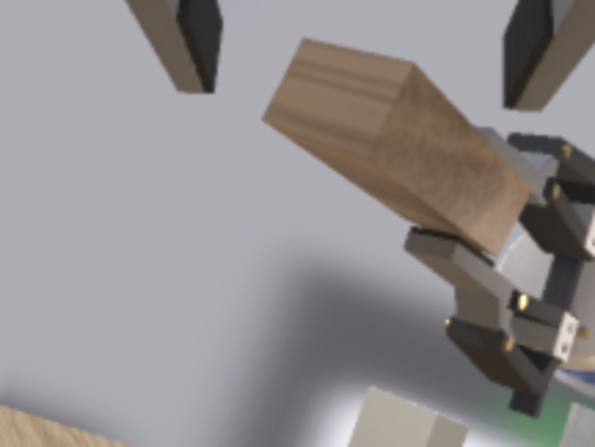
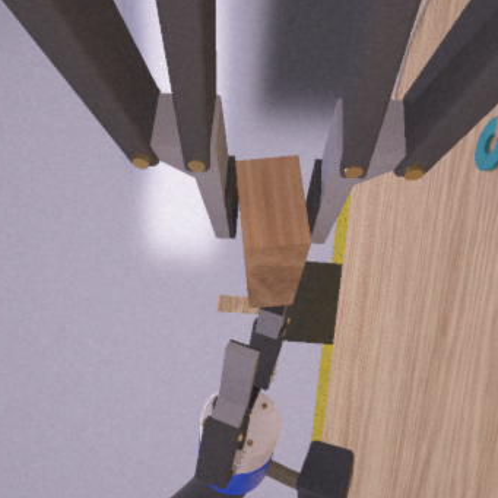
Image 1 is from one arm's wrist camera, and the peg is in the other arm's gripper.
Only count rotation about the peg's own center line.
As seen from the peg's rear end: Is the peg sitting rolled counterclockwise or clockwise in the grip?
counterclockwise
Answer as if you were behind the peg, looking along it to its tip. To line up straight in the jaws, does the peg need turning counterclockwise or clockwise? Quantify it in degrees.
clockwise, 9.3°
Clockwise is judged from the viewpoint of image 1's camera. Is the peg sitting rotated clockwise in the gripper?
yes
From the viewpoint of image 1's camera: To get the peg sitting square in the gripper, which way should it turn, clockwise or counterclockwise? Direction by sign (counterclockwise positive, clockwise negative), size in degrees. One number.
+9.3
